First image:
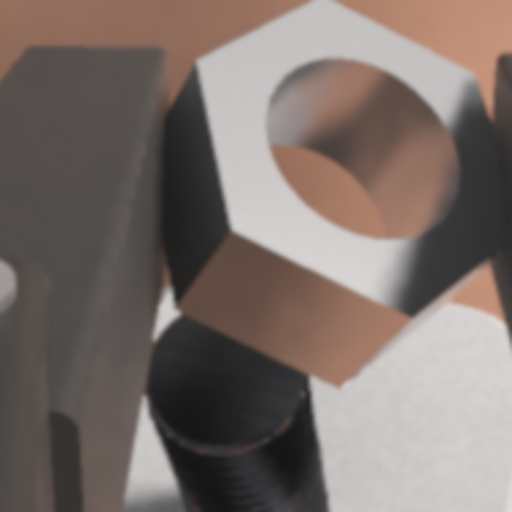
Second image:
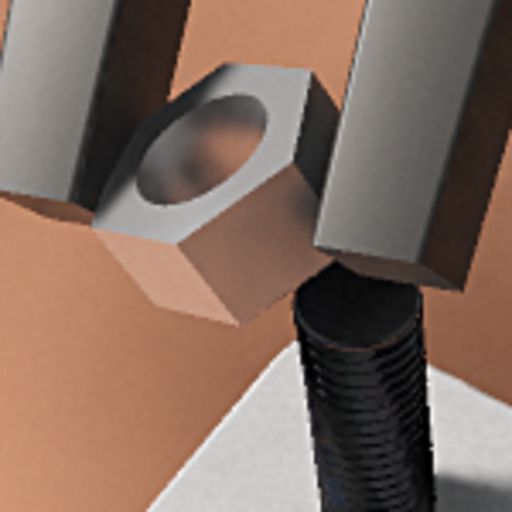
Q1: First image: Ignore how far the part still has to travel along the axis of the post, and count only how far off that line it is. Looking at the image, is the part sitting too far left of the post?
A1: No
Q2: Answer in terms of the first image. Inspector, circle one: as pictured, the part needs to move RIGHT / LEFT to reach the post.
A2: Left
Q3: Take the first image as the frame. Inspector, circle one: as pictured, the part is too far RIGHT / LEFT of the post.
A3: Right
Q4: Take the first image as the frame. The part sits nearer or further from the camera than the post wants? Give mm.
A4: Further, 3 mm.
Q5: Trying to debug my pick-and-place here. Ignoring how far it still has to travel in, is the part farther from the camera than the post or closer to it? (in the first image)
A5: Farther
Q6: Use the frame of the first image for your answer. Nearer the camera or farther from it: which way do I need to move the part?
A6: Nearer the camera.
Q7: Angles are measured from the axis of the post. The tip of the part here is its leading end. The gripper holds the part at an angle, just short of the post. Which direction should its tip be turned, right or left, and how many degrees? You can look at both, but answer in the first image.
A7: Right, 26 degrees
